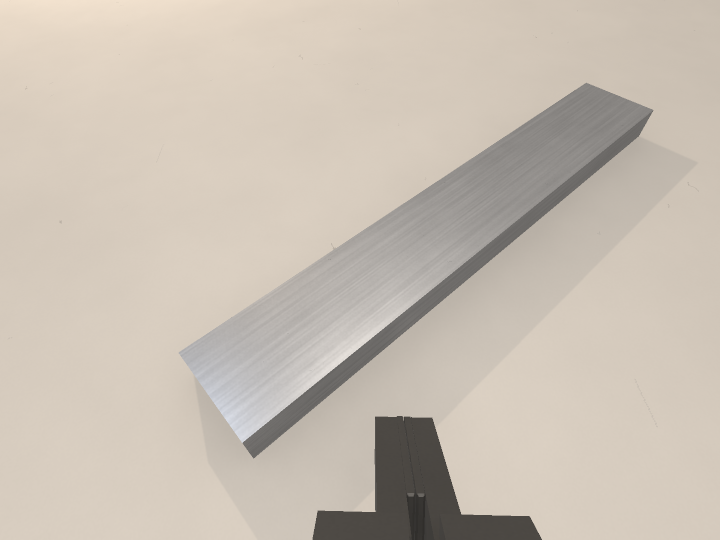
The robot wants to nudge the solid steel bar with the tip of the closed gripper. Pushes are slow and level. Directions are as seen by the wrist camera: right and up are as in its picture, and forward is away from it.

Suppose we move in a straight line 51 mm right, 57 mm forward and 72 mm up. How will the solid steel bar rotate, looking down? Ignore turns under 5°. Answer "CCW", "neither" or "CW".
neither

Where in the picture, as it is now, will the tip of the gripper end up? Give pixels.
(509, 215)

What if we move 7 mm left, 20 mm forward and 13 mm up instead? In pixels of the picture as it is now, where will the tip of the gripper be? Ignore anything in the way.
(375, 375)

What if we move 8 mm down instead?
(403, 461)

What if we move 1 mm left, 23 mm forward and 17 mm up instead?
(393, 363)

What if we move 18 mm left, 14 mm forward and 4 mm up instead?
(343, 407)

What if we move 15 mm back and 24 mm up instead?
(407, 367)

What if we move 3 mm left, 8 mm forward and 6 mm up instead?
(391, 406)

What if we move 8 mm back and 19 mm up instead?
(405, 376)
